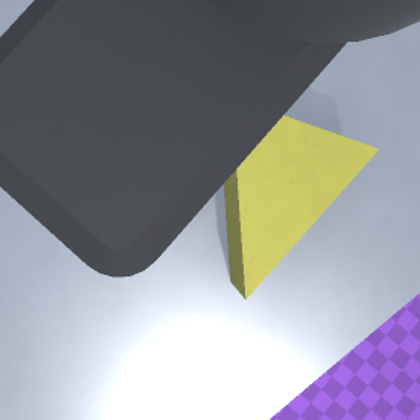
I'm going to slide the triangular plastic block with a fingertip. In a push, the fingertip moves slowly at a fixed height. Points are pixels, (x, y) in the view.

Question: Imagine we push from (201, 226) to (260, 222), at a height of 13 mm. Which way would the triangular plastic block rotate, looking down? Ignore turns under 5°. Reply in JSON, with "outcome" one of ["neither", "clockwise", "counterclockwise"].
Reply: {"outcome": "counterclockwise"}
